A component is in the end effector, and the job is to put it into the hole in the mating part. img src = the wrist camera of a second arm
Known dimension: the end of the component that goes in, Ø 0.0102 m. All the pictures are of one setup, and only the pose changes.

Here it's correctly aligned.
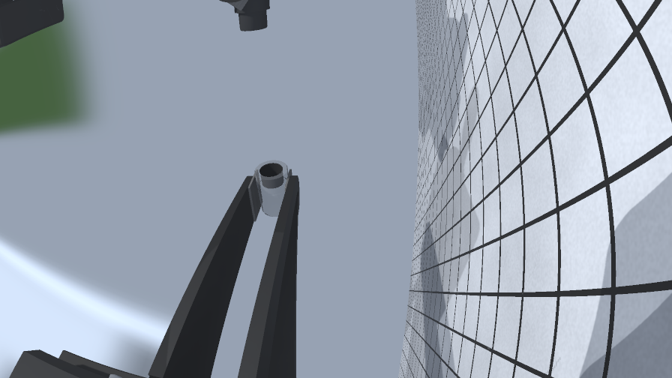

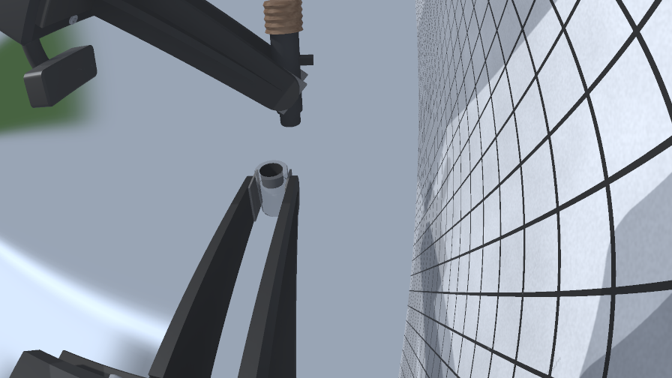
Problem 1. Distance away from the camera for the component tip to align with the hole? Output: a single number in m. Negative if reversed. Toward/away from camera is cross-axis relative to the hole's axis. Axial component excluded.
-0.0221
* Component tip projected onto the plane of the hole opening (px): (292, 142)

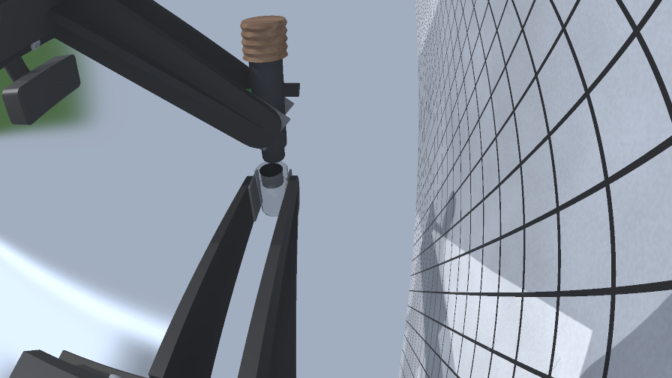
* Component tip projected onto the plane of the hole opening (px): (275, 169)

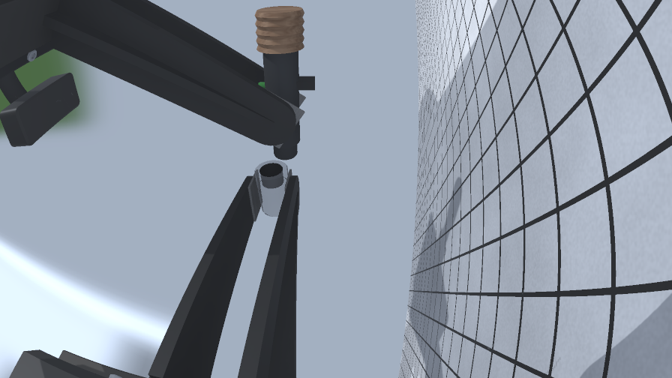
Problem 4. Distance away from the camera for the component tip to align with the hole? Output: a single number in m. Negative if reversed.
0.0049
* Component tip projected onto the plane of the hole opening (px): (288, 173)

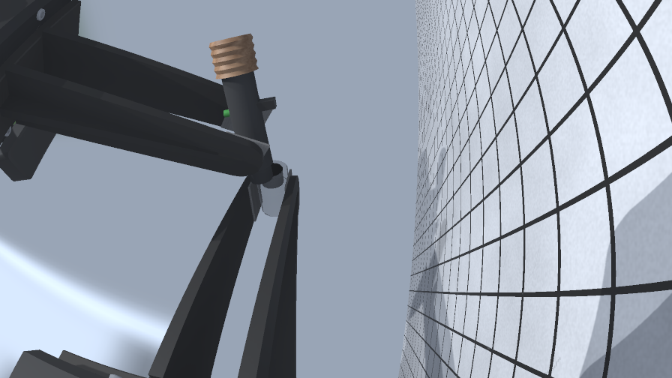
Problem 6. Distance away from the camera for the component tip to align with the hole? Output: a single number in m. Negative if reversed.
0.0086
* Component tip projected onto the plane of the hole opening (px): (262, 182)
